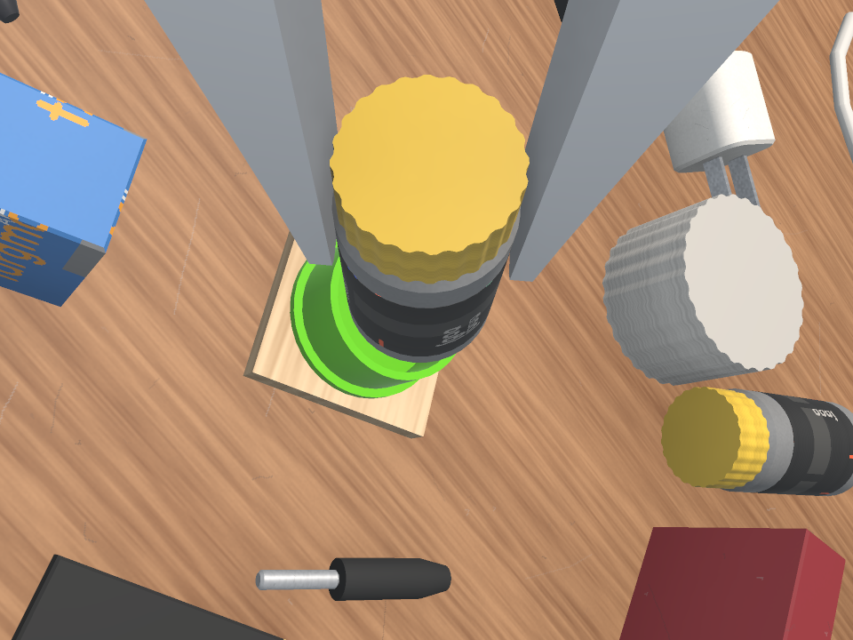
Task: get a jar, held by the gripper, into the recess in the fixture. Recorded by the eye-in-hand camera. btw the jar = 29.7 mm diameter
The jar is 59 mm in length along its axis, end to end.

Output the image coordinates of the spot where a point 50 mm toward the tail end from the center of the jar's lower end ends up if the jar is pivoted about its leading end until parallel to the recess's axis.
(583, 227)
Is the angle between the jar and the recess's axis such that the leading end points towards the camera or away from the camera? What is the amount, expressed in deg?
Away, 26 deg
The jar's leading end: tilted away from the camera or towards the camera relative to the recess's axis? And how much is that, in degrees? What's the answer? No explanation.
Away, 26 deg
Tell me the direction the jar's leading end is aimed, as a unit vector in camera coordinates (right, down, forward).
[-0.03, 0.29, 0.96]
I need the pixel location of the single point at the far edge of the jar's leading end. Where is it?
(470, 266)
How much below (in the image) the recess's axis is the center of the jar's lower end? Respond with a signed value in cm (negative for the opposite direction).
0.0
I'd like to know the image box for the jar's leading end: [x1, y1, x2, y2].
[358, 239, 480, 355]
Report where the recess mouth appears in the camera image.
(402, 301)
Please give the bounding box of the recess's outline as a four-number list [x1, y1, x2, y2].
[338, 232, 461, 372]
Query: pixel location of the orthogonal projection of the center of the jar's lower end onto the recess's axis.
(425, 291)
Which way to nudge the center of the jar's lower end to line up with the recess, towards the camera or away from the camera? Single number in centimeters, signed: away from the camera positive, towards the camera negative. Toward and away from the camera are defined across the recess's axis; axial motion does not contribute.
0.2
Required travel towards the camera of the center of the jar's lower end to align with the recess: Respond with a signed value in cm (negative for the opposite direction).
-0.2
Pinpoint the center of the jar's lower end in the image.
(419, 296)
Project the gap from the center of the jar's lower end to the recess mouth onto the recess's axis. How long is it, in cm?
1.0 cm
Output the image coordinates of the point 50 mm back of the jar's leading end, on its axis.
(427, 190)
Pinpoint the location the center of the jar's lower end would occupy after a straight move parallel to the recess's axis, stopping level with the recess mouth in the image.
(396, 305)
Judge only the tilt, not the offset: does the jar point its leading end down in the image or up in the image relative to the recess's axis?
Down
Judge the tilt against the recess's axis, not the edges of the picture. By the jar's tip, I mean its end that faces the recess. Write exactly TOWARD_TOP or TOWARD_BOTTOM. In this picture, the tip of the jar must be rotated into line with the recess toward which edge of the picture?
TOWARD_TOP
